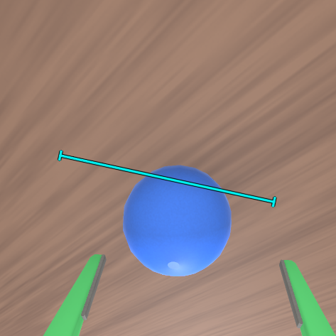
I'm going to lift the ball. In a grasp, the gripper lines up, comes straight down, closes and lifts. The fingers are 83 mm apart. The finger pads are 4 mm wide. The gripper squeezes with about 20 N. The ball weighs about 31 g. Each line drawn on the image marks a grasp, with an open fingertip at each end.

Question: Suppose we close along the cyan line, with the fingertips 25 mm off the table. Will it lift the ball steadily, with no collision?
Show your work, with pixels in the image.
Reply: Open fingertips: (60, 155) and (273, 201)
Way in: clear.
The fingers overlap it by 10 mm from their tips.
They only catch its edge, so the first finger pushes it aside.
Answer: No.
